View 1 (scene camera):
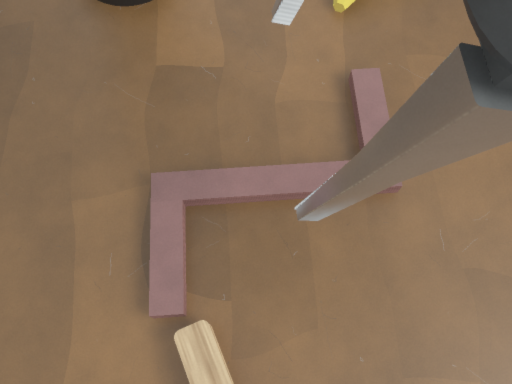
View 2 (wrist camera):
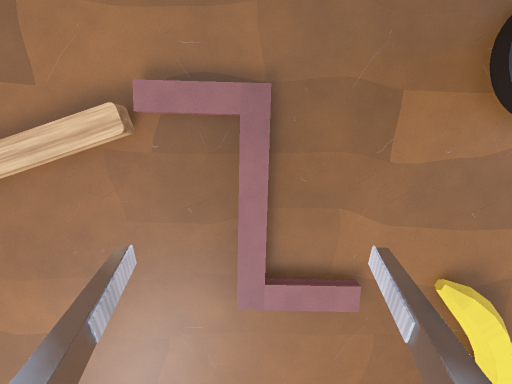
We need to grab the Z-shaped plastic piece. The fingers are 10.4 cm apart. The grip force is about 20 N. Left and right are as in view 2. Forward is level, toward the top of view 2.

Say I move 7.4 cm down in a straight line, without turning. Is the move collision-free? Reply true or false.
true
